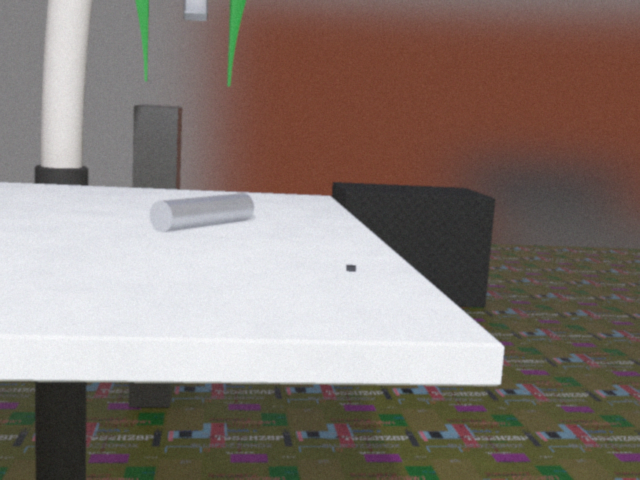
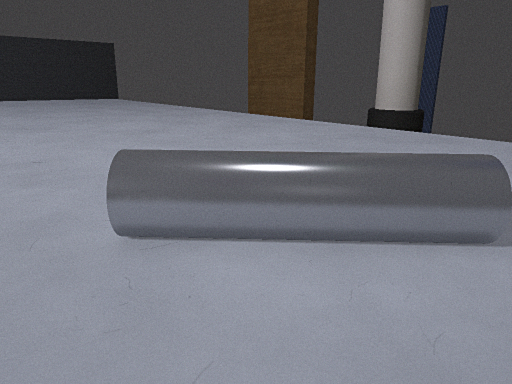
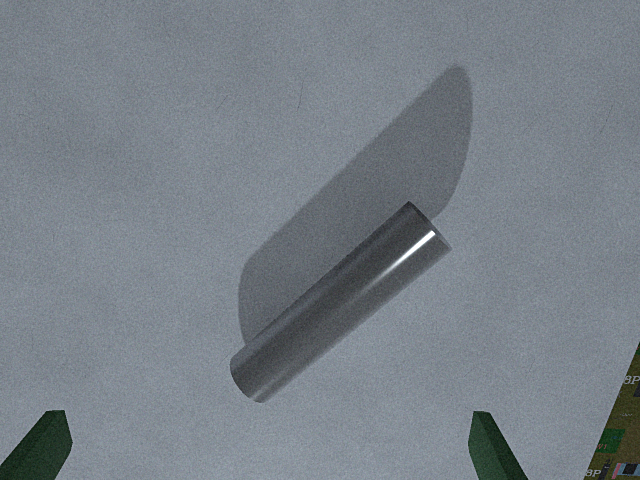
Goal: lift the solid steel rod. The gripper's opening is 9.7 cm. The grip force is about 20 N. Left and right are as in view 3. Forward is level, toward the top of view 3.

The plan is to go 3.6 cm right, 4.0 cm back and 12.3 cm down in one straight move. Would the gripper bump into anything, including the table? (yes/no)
no
